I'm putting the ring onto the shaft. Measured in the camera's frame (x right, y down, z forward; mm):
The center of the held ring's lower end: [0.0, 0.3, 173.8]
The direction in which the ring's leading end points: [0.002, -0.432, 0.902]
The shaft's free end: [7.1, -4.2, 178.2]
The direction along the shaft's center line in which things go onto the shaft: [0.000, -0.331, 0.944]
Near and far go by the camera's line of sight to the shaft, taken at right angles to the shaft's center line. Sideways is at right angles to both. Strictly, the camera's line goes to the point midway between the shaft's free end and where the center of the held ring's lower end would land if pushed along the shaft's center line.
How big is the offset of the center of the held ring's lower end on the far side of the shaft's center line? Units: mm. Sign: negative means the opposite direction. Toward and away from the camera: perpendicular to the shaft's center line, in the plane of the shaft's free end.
2.4

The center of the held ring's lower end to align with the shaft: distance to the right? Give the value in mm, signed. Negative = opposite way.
7.2

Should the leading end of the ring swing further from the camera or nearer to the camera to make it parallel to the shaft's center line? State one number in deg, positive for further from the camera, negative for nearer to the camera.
6

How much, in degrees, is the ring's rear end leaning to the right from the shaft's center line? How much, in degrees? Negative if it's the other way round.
0
